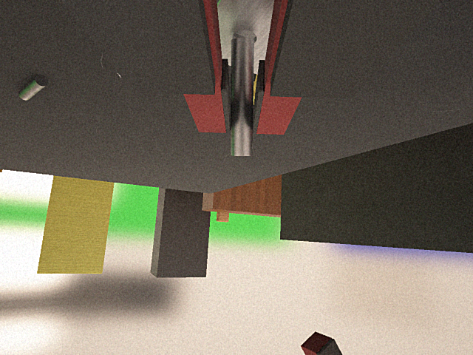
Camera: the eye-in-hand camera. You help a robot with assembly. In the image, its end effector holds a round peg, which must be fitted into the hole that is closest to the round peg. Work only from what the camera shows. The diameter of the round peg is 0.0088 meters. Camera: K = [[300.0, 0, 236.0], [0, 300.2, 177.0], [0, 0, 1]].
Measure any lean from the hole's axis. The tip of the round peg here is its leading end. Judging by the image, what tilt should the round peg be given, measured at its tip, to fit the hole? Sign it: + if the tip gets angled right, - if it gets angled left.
3°

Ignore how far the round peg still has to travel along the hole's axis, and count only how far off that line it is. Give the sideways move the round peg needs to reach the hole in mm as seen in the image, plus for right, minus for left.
+0.7 mm

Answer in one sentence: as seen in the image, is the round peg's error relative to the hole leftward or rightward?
Its error is leftward.

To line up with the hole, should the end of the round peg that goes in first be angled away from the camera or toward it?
away
